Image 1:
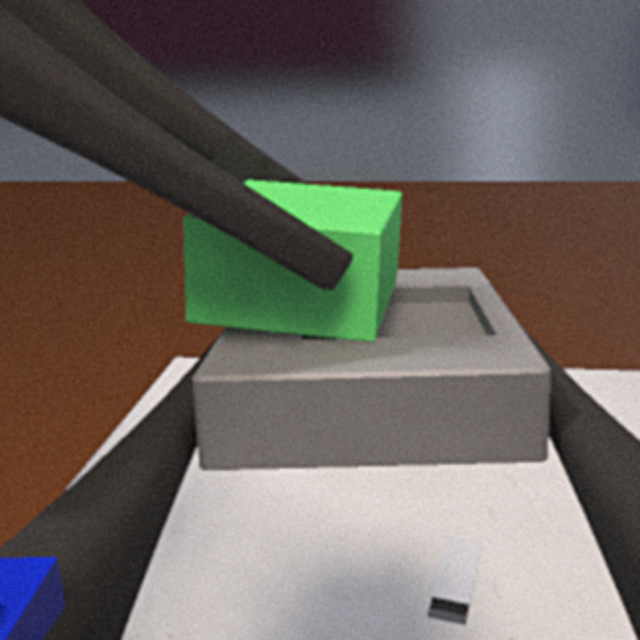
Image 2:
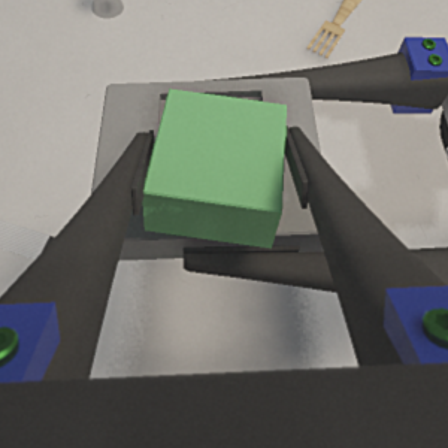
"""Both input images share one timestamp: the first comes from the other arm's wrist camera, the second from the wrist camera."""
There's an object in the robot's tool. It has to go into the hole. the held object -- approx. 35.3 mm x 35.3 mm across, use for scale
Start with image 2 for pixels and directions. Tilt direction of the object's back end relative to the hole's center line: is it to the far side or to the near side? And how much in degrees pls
far side, 4°
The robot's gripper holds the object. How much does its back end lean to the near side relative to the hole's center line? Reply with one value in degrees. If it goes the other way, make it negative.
-4
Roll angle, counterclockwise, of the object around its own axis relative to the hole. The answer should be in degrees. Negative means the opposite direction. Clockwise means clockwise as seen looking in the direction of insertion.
-9
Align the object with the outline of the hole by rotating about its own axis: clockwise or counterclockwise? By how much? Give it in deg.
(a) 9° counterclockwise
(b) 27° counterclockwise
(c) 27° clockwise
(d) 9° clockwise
a
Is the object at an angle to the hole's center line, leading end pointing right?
no
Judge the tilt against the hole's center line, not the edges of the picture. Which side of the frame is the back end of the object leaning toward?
Right
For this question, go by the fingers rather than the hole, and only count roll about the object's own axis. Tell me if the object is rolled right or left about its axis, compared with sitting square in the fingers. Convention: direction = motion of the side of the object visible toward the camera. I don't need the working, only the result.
left
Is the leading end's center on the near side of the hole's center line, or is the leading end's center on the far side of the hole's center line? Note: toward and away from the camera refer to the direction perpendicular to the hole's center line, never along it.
near side
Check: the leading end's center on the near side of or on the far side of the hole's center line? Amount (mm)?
near side, 19 mm
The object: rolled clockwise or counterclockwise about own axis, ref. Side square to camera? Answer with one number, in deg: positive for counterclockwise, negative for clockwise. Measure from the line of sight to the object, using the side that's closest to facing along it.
-1
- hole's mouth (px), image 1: (395, 309)
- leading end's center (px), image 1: (302, 299)
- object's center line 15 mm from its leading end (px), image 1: (303, 229)
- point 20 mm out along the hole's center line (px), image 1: (393, 214)
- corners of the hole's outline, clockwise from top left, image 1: (315, 289), (468, 286), (497, 335), (301, 340)
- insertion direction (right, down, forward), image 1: [0.02, 0.98, 0.18]
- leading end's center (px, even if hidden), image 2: (215, 184)
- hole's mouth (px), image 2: (211, 135)
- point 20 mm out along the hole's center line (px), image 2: (209, 99)
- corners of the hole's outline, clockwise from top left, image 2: (159, 93), (261, 90), (271, 183), (153, 187)
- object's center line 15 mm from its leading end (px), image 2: (219, 156)
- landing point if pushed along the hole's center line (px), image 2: (216, 189)
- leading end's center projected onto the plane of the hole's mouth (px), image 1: (303, 313)
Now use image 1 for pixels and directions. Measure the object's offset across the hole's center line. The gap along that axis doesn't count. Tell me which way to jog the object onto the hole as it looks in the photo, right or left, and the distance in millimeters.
Right, 19 millimeters
